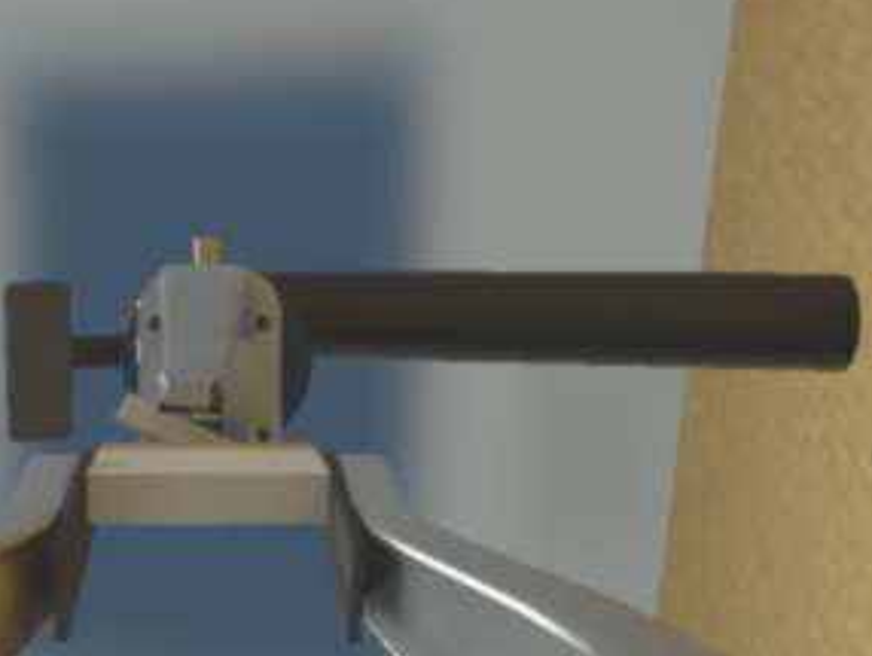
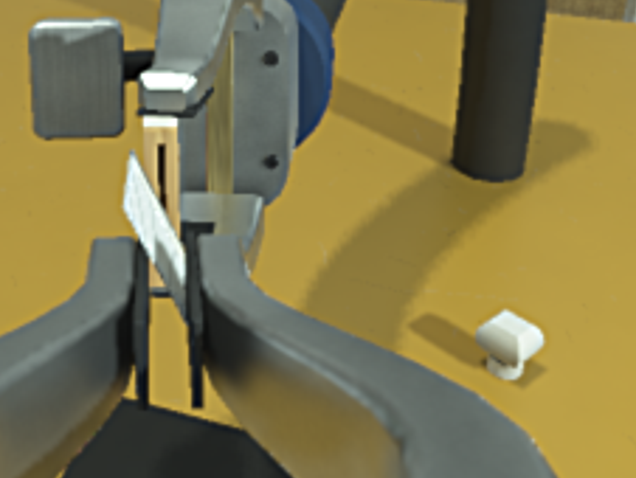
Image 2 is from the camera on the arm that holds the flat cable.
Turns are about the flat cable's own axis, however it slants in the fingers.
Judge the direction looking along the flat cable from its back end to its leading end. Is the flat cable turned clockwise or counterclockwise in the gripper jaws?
counterclockwise

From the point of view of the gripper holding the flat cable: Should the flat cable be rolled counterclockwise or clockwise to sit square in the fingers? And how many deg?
clockwise, 25°
